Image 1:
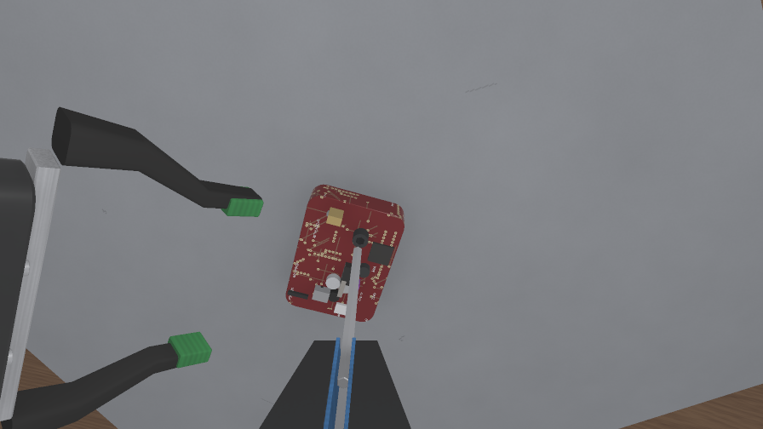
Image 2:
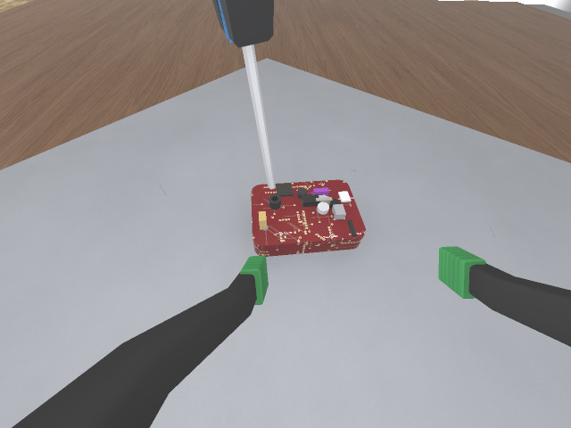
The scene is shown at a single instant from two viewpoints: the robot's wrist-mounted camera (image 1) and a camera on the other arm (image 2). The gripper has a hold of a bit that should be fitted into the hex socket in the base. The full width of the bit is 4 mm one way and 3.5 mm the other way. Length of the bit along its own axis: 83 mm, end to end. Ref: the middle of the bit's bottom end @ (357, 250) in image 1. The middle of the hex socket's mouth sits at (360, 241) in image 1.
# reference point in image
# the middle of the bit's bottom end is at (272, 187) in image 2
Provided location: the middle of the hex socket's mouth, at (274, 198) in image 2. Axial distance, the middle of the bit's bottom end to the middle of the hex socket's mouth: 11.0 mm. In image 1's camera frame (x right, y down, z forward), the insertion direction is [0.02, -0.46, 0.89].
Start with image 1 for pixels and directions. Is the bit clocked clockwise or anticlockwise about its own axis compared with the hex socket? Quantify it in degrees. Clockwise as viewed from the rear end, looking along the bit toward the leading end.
Hard to tell from this view: somewhere between 11° clockwise and 20° anticlockwise. A closer look or another angle would help.

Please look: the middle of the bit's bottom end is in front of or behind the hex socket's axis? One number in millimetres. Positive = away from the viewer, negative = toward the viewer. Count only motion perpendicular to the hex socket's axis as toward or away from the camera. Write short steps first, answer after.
Image 1: leading end at (357, 250), hex socket at (360, 241)
Image 2: leading end at (272, 187), hex socket at (274, 198)
Let g be the gap along the axis, d the offset away from image 1's camera, and s the offset to the right in image 1
s ≈ -0.6 mm
In image 1 it looks 4.1 mm out along the axis: 0.51 g + 0.86 d = 4.1
In image 2 it looks -1.5 mm across the axis (right is positive): 0.97 d - 0.22 s = -1.5
Solving: g = 10.9 mm, d = -1.7 mm
Final answer: -1.7

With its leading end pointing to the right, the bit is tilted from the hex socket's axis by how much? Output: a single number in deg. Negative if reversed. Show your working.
Leading end at (357, 250)
50 mm back along its center line: (350, 315)
If it were straight, that would be at (347, 327)
The difference has a component of 1.7 px to the right
At about 2.96 px/mm, that's 1.7 / 2.96 = 0.6 mm
Its rear end leans asin(0.6 / 50) = 1° that way, so its leading end points to the left
Final answer: -1

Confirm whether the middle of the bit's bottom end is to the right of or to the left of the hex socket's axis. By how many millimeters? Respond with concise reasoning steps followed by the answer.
Leading end at (357, 250), hex socket at (360, 241)
Gap along the axis ≈ 11.0 mm
Pushed straight in, it lands at (359, 237)
Its miss has a component of 1.4 px to the left
Scale that way ≈ 2.2 px/mm
Offset = 1.4 / 2.2 = 0.6 mm
Final answer: Left, 0.6 mm

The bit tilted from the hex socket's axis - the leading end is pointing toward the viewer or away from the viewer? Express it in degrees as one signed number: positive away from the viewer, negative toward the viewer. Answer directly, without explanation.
6

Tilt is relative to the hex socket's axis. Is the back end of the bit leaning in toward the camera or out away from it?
toward
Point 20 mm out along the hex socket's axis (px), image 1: (357, 265)
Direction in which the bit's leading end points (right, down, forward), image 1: [0.00, -0.37, 0.93]
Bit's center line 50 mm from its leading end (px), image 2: (257, 99)
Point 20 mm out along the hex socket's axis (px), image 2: (274, 173)
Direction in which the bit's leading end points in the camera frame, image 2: [0.08, 0.62, 0.78]
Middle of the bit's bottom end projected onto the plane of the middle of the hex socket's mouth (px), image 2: (272, 200)

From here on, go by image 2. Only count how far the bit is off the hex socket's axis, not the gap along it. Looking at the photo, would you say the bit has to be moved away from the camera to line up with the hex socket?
Yes

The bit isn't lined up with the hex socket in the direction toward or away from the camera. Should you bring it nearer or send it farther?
Farther
